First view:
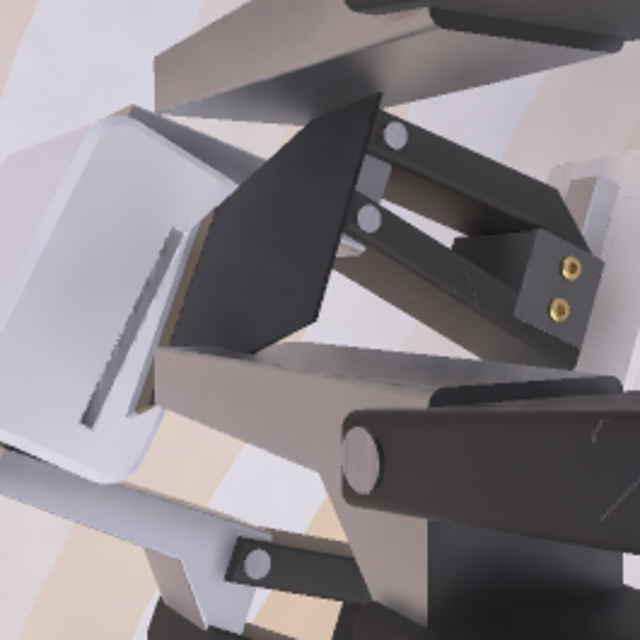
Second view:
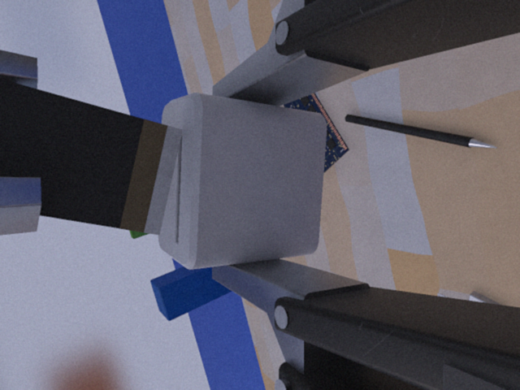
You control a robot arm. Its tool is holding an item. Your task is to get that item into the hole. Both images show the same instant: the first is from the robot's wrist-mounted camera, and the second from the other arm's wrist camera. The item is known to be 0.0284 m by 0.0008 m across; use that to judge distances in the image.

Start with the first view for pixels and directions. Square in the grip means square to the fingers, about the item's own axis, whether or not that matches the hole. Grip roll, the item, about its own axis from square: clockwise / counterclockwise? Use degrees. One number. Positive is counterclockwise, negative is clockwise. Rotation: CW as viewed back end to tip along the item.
-24

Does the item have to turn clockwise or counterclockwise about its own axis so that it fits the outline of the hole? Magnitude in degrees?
clockwise, 2 degrees

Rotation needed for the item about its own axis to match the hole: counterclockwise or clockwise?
clockwise

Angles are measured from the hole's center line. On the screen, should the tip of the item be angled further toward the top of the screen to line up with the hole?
Yes

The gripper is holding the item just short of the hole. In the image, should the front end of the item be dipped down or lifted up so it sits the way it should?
up

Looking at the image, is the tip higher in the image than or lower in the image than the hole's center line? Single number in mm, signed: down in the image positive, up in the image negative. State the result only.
-1.1

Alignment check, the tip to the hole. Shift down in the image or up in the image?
down

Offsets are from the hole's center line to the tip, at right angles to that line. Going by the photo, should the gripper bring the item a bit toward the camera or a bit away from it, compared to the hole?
A bit toward the camera, 2.8 mm.

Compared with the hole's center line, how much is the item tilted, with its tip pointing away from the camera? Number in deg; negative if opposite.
7

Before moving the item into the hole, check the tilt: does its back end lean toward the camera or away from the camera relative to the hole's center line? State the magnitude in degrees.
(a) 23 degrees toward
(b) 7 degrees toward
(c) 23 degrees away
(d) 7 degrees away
b
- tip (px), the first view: x=162, y=320
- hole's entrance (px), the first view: x=133, y=326
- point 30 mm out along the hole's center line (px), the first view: x=234, y=336
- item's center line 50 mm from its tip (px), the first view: x=323, y=200
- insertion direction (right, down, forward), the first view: [-0.49, -0.01, 0.87]
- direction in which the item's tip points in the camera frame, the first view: [-0.40, 0.25, 0.88]
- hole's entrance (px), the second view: x=178, y=189
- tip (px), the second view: x=171, y=182
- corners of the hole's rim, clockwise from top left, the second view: x=179, y=134, x=181, y=134, x=177, y=243, x=175, y=241
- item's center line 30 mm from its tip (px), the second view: x=43, y=153
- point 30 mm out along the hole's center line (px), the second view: x=53, y=188
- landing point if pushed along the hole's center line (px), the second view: x=181, y=182
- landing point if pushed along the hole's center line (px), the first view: x=153, y=319

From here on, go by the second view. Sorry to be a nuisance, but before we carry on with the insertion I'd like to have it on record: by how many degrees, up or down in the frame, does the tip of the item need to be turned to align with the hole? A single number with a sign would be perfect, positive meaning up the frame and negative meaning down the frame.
+12°
